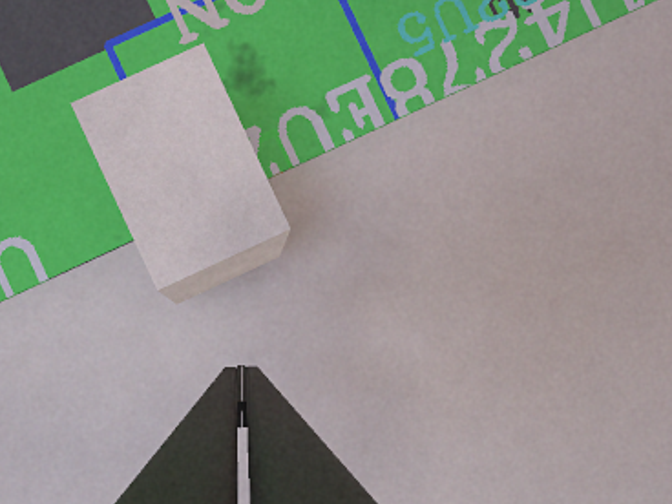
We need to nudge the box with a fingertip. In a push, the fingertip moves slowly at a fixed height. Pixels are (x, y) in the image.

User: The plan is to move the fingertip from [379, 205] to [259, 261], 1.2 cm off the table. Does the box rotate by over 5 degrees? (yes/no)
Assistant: yes
